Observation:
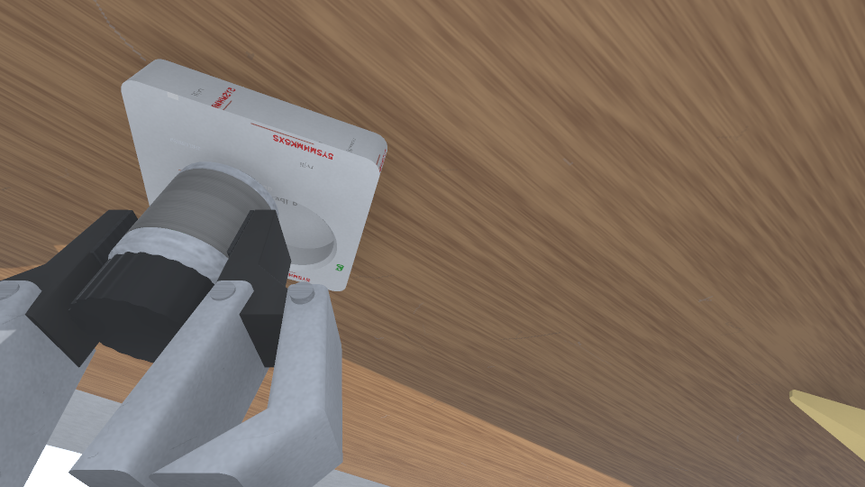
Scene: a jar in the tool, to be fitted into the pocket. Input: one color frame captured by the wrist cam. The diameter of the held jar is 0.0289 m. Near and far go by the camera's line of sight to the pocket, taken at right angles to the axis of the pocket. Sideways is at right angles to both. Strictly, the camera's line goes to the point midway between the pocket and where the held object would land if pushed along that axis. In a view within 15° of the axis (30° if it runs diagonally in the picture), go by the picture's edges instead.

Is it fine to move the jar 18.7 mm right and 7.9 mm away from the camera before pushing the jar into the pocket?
Yes. It's already straight, so go ahead.
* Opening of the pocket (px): [285, 237]
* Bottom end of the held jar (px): [231, 199]
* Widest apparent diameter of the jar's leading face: 94 px
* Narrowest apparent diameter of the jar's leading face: 55 px
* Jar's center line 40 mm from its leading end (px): [155, 313]
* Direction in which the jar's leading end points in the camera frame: [0.10, -0.72, 0.68]
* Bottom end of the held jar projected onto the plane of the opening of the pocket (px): [235, 193]
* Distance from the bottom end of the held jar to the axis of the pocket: 20.3 mm
